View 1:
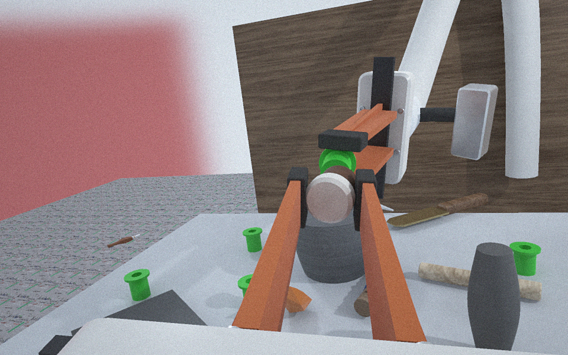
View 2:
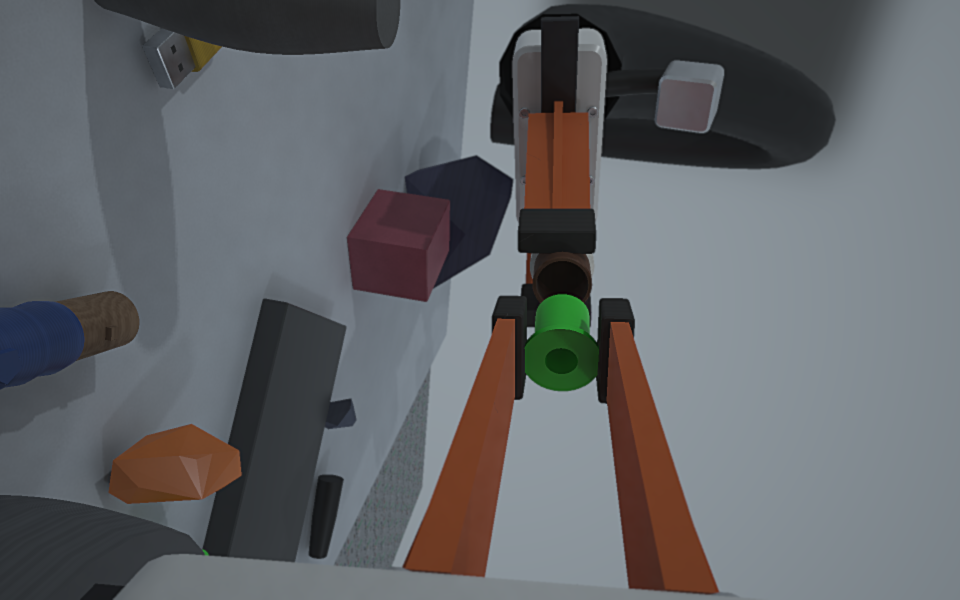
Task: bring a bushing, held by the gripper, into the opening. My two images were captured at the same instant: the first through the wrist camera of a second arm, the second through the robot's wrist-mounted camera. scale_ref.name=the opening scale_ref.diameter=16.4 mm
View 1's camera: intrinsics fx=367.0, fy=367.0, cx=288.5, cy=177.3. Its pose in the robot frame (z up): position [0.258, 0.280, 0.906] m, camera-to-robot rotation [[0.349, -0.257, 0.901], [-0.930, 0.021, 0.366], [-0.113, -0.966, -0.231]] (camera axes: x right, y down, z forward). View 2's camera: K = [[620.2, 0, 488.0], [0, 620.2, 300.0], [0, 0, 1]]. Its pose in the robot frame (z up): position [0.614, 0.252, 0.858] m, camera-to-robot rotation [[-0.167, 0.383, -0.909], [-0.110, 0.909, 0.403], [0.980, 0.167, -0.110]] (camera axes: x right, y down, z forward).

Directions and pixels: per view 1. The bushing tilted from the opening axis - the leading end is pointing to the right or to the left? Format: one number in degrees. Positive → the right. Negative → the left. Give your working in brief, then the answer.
Leading end at (335, 173)
20 mm back along its center line: (337, 163)
If it were straight, that would be at (343, 163)
The difference has a component of 5.7 px to the left
At about 1.7 px/mm, that's 5.7 / 1.7 = 3.4 mm
Its back end leans asin(3.4 / 20) = 10° that way, so its leading end points to the right
Answer: 10

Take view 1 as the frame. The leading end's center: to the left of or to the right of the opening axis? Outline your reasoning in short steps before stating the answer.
Leading end at (335, 173), opening at (339, 183)
Gap along the axis ≈ 12.9 mm
Pushed straight in, it lands at (329, 181)
Its miss has a component of 10.1 px to the left
Scale that way ≈ 1.98 px/mm
Offset = 10.1 / 1.98 = 5.1 mm
Answer: left
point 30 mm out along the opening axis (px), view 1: (351, 165)
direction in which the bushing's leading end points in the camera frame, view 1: [-0.18, 0.32, -0.93]
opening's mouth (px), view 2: (562, 285)
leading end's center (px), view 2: (562, 316)
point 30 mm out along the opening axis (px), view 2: (562, 326)
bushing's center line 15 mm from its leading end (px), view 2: (561, 347)
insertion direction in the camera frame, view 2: [0.10, -0.39, 0.91]
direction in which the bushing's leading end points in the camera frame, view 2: [0.11, -0.54, 0.83]
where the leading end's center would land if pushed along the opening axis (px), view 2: (562, 300)
